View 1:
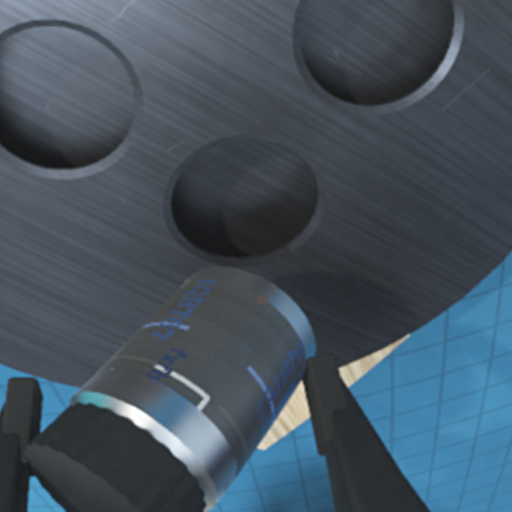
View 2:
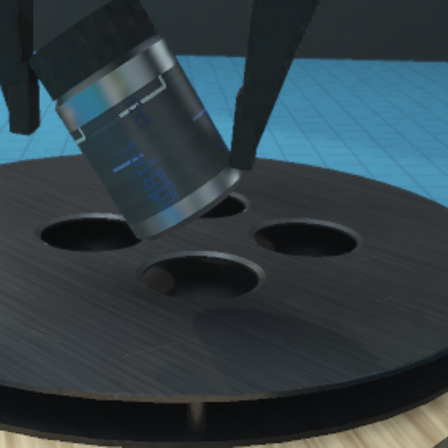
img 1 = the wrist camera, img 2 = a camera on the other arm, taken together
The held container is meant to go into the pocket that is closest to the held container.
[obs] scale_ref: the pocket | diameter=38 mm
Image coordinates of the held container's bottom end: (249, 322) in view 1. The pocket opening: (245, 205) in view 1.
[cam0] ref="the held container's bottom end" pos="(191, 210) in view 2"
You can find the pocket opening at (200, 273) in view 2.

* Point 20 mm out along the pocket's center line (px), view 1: (253, 257)
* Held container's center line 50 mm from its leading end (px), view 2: (95, 51)
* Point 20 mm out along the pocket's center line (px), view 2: (202, 213)
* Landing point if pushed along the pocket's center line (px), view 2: (190, 291)
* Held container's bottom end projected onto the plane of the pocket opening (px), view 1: (241, 252)

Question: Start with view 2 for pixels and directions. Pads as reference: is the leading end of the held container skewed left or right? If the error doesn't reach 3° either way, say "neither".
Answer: Right

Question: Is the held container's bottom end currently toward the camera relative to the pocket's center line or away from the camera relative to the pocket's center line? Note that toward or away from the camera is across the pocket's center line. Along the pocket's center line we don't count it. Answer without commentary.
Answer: Toward

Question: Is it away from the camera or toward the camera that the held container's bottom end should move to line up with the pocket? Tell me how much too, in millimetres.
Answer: Away, 15 mm

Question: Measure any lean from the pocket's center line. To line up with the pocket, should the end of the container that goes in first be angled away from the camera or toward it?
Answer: away

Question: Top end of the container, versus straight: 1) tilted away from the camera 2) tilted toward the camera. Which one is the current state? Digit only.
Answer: 1

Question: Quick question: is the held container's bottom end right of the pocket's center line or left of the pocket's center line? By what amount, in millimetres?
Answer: Left, 3 mm

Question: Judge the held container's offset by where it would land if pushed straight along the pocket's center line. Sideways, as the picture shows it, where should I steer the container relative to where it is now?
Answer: Further right

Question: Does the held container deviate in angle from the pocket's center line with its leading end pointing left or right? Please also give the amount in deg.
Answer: Right, 33°

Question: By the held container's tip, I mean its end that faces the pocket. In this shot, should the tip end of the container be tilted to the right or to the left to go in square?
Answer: It should be tilted to the left.

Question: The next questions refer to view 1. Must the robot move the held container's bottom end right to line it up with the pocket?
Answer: Yes

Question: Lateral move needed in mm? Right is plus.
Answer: 3 mm
